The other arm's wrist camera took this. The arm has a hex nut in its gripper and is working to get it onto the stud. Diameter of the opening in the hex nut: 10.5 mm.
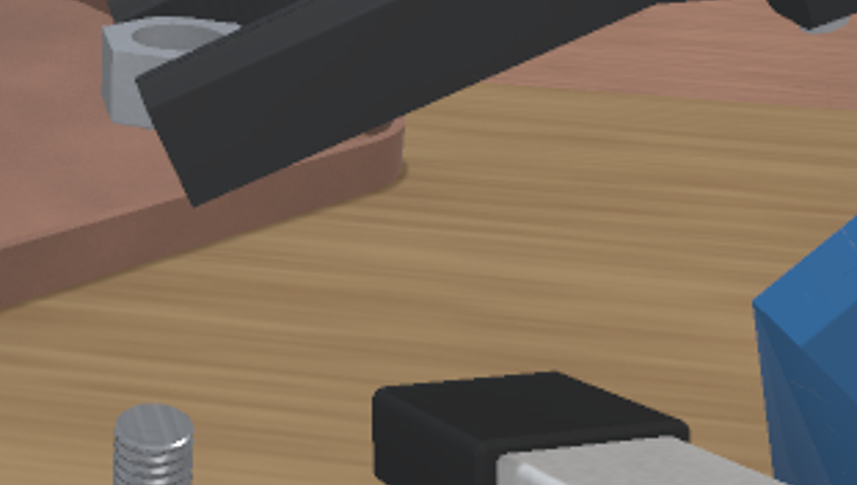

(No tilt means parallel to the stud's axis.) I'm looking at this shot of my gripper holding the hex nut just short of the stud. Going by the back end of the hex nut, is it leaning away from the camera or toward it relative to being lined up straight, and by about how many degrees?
Away from the camera, 2°
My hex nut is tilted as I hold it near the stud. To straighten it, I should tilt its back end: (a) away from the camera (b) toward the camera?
b
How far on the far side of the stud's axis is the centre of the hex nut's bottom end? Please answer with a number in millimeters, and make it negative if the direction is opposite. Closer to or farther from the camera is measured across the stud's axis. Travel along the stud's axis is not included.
0.3
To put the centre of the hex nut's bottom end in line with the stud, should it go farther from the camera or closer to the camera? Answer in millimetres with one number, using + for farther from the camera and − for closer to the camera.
-0.3
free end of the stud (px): (154, 424)
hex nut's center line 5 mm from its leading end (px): (176, 66)
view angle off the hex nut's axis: 71°
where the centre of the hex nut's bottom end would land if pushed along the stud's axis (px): (163, 423)
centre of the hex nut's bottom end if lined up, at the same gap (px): (165, 108)
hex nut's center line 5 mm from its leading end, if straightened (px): (177, 67)
